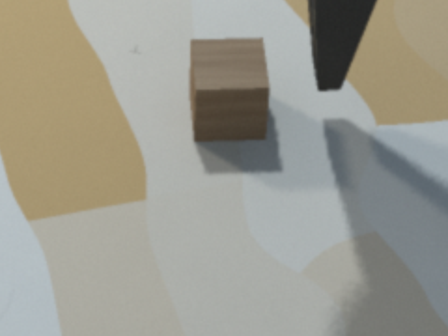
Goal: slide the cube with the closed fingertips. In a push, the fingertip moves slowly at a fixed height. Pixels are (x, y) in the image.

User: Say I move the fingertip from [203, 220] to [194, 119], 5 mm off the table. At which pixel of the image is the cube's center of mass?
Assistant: [228, 89]

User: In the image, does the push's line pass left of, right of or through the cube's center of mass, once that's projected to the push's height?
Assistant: Left of it

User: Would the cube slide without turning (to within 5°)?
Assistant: No.
